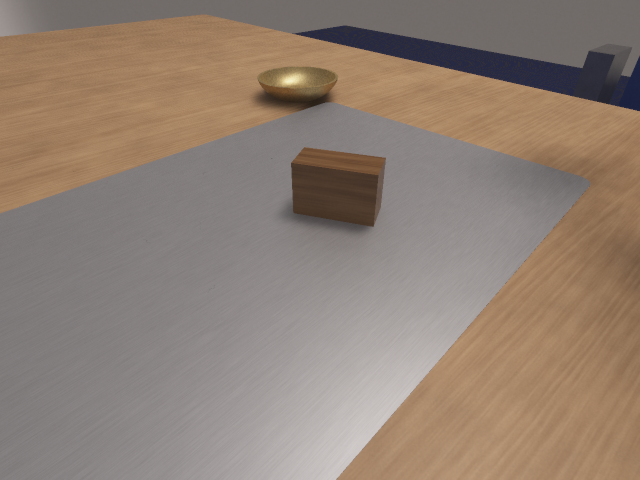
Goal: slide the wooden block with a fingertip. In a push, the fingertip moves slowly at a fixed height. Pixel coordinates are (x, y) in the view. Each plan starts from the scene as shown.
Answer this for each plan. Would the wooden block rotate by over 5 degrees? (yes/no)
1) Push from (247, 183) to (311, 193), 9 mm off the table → no
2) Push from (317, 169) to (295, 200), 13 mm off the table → yes
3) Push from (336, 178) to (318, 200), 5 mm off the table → yes
